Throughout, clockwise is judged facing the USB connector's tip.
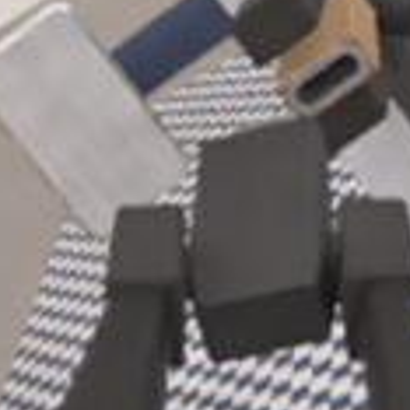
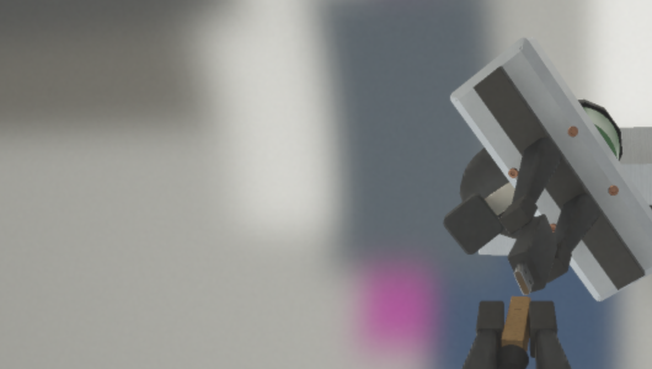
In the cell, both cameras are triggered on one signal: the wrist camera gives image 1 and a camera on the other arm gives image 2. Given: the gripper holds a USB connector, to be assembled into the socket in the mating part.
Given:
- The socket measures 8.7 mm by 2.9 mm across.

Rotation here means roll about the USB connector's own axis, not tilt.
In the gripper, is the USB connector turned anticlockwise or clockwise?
clockwise
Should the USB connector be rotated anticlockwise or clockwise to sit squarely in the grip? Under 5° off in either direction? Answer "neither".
anticlockwise
